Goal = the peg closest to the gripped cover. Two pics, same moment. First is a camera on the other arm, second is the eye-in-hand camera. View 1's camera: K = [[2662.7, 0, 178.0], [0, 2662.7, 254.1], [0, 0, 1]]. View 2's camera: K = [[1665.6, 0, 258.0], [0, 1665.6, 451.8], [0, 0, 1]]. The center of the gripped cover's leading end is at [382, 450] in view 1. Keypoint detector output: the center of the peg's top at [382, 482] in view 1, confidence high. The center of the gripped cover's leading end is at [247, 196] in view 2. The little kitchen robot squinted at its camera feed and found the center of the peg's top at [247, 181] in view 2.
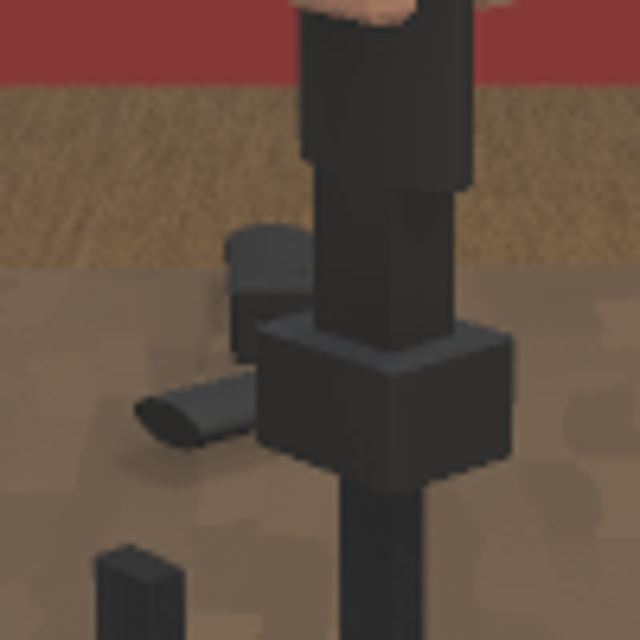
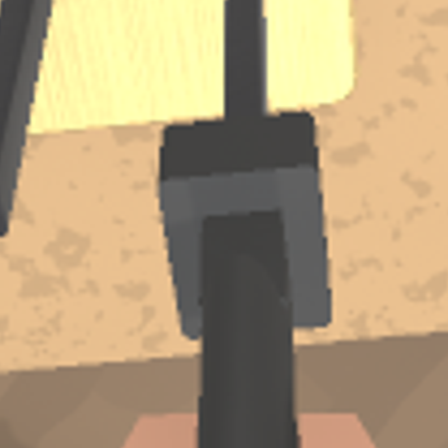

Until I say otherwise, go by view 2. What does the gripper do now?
It's lined up and straight, so guide it straight on.

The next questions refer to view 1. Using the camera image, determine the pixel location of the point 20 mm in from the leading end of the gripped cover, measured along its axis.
[383, 225]

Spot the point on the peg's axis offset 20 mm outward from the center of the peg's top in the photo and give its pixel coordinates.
[383, 259]

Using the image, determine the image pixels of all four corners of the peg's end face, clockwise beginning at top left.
[336, 476], [371, 465], [430, 487], [394, 499]

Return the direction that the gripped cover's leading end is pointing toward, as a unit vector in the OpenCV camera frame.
[0.02, 0.96, 0.27]

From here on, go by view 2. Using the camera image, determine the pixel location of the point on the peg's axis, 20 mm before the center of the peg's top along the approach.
[247, 295]

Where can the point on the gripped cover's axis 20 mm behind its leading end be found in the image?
[247, 313]

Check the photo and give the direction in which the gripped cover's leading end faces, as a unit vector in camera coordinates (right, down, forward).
[-0.01, -0.64, 0.77]

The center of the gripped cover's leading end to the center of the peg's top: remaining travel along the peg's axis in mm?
3 mm

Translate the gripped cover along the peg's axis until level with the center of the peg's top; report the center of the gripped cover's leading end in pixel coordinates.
[247, 181]

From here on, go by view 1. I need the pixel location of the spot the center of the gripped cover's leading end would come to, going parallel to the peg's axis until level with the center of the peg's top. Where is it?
[382, 482]
